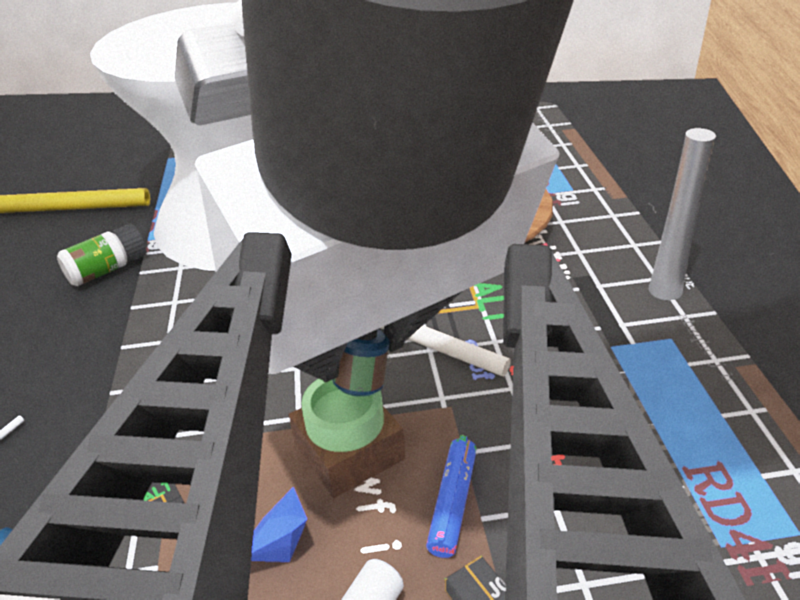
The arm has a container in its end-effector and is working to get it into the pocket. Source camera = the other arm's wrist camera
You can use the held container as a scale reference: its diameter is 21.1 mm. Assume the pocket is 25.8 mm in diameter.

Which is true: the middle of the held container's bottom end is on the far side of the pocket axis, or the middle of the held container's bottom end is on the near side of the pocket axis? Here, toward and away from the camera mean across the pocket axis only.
far side

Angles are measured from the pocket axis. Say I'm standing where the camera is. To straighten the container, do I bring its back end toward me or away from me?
Toward

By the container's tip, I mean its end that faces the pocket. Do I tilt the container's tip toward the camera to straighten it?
No.

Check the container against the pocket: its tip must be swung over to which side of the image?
Right
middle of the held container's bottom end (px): (357, 385)
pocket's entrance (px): (341, 399)
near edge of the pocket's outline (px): (344, 422)
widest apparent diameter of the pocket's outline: 63 px
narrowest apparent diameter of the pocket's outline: 45 px
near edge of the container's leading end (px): (360, 396)
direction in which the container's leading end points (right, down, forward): [-0.13, 0.92, 0.38]
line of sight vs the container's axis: 61°
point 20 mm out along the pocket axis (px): (336, 364)
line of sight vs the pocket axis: 44°
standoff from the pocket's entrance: 4.5 mm
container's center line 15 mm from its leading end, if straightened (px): (354, 359)
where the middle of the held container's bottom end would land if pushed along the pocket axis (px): (358, 393)
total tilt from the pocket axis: 19°
